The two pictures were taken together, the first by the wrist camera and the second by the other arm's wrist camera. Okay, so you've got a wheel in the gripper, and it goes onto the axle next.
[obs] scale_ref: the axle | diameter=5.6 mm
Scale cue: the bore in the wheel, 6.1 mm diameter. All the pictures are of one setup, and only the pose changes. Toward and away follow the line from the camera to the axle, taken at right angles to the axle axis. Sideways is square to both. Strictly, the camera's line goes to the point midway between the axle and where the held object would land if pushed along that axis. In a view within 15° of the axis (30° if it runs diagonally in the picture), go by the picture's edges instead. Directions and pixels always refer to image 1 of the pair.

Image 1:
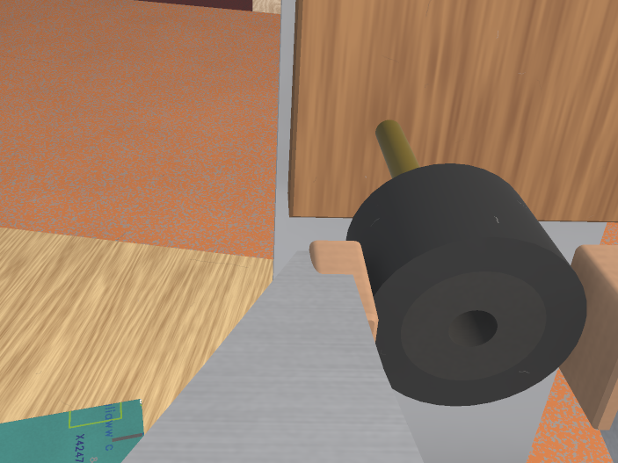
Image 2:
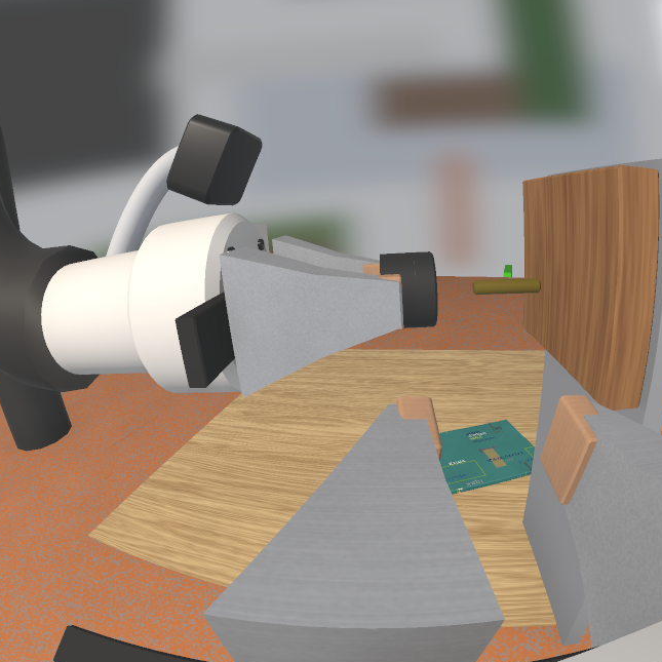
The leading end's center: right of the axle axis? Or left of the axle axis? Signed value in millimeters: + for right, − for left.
0.0
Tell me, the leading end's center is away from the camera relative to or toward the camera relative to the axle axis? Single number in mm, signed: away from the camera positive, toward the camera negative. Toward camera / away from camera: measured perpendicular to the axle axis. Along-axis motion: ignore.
0.0
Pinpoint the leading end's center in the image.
[435, 241]

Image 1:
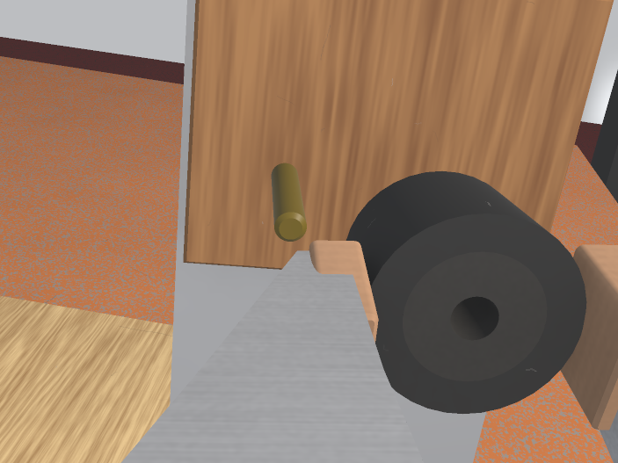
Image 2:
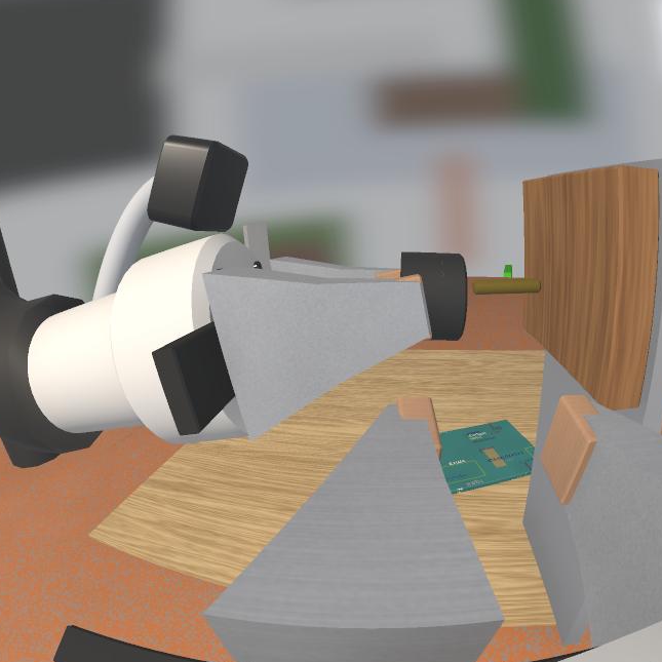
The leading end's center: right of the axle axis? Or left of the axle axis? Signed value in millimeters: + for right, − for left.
20.1
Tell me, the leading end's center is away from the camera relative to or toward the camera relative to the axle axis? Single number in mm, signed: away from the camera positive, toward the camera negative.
8.0
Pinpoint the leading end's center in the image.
[432, 255]

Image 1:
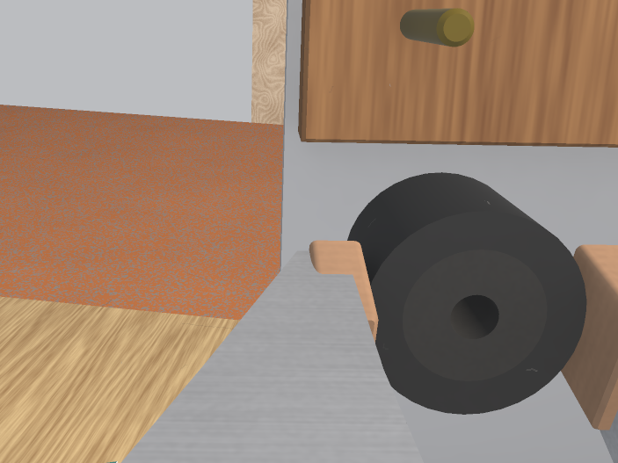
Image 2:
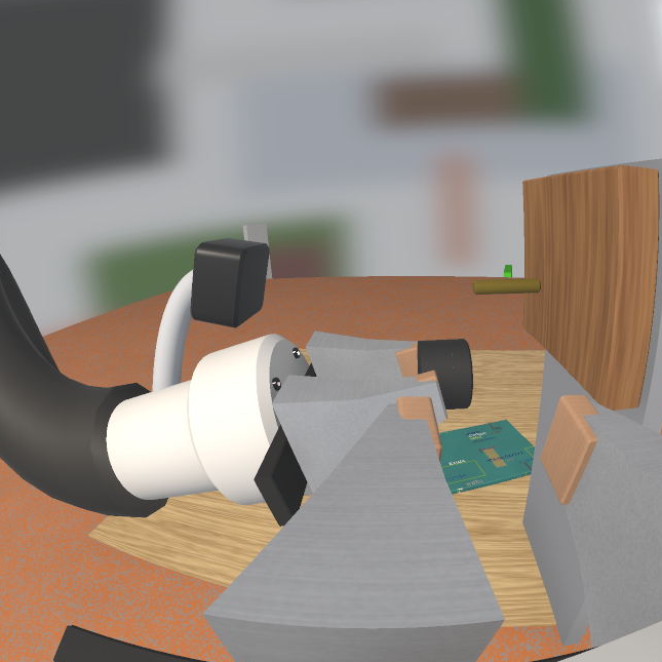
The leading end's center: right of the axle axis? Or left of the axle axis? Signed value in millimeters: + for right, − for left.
-1.8
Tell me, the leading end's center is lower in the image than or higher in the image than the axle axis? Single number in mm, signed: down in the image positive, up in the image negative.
34.9
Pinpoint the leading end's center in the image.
[432, 257]

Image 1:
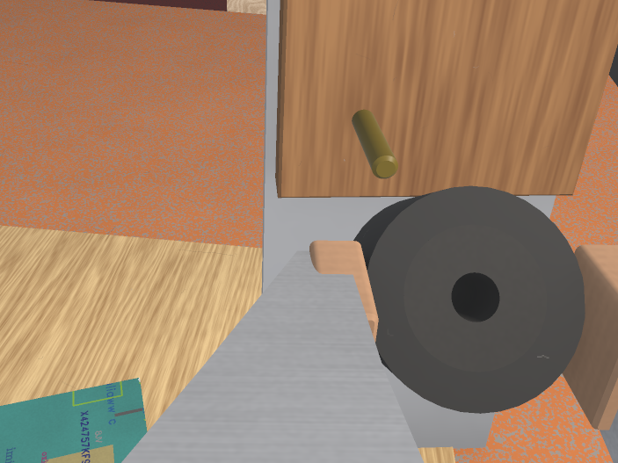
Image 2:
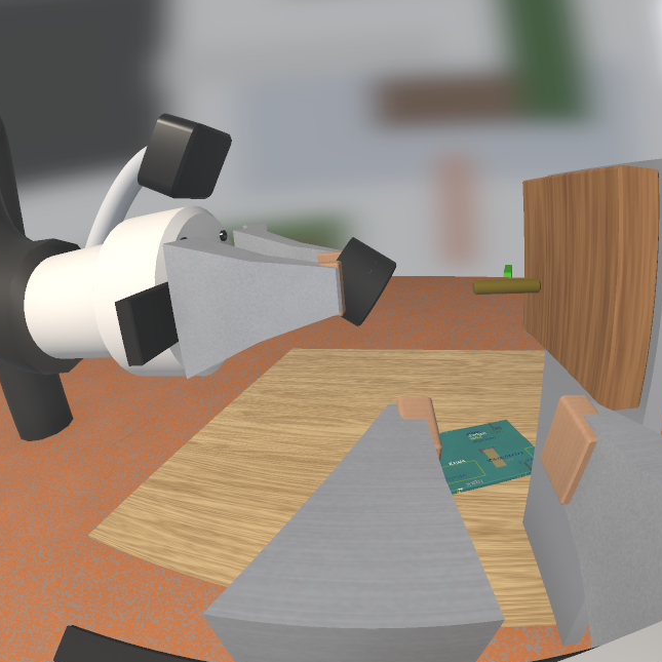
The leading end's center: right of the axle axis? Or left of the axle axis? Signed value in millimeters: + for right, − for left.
-1.4
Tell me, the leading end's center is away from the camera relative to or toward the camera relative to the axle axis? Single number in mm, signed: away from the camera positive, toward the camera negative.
0.9
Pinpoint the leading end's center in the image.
[430, 285]

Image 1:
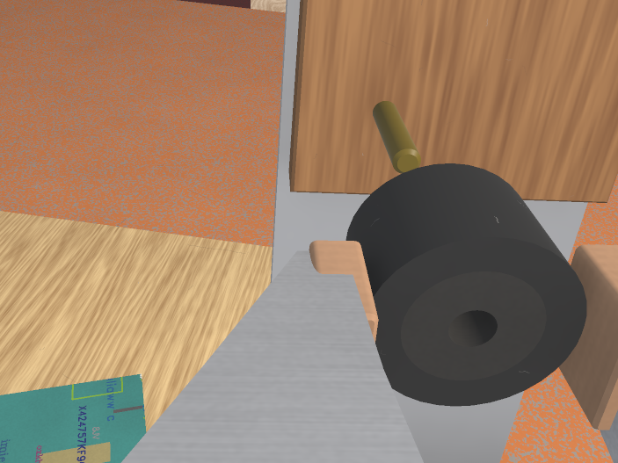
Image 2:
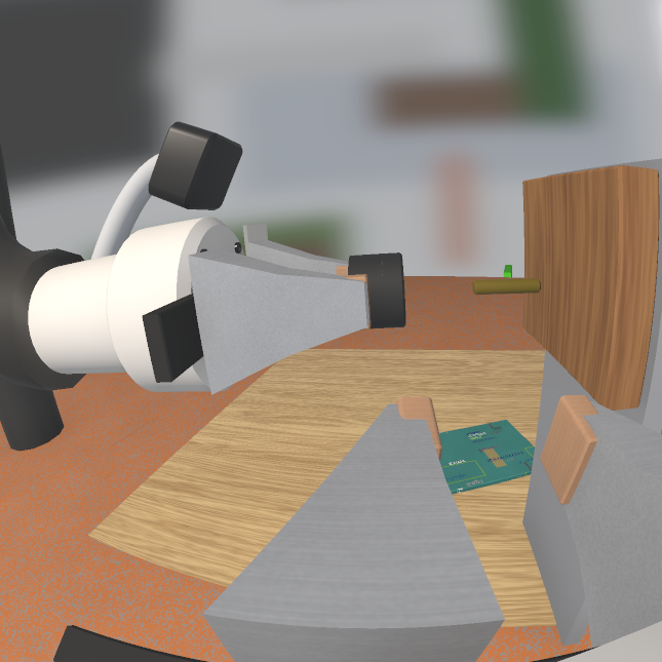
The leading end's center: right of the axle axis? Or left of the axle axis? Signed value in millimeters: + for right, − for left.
-1.0
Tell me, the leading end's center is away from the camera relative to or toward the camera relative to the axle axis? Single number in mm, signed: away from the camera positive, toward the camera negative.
-0.6
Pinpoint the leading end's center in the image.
[435, 241]

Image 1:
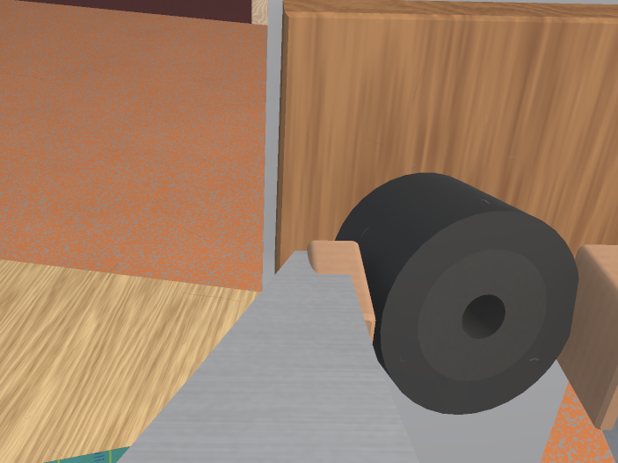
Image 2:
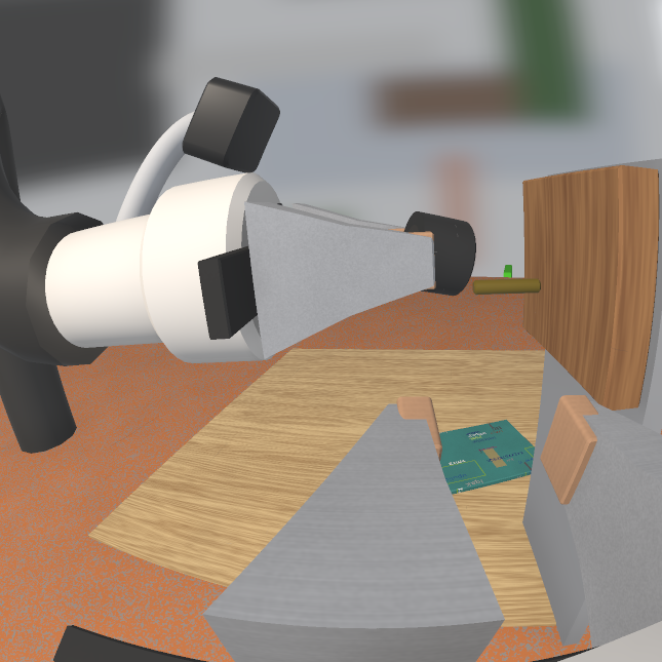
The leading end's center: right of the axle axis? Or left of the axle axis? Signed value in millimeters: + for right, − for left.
3.8
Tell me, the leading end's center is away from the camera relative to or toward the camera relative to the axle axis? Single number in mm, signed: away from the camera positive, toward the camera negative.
-10.3
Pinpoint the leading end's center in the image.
[412, 258]
